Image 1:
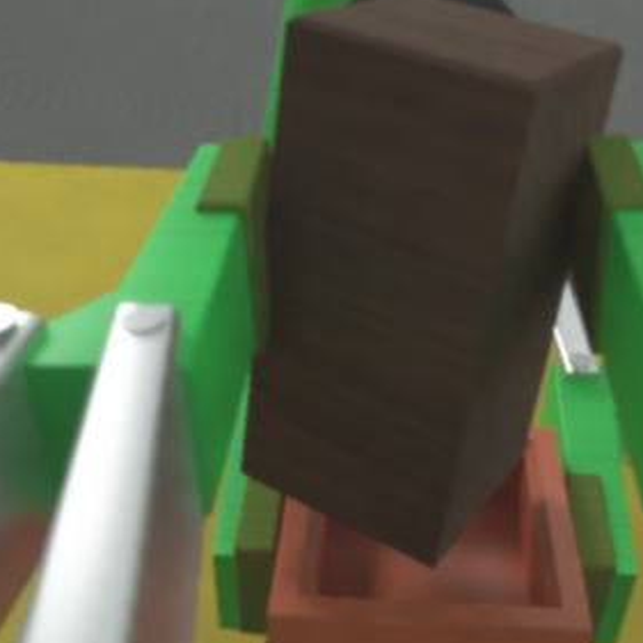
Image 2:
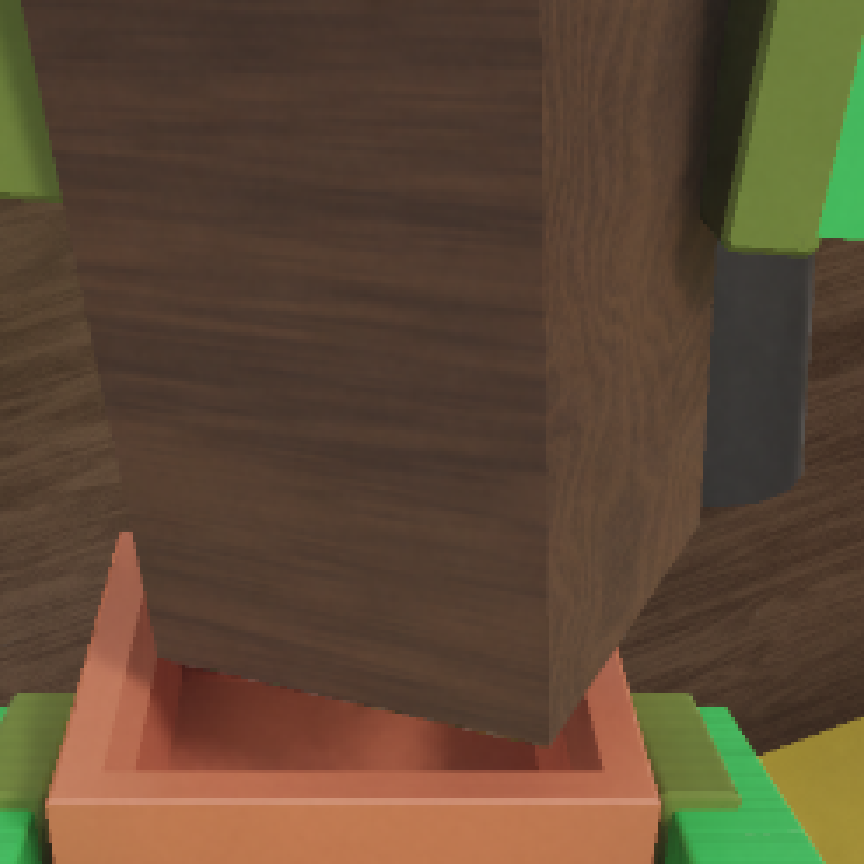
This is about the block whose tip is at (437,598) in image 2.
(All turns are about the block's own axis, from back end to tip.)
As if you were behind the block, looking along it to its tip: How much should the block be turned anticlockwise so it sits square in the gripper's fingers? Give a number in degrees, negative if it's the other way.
+28
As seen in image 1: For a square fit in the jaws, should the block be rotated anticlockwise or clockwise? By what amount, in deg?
28° anticlockwise
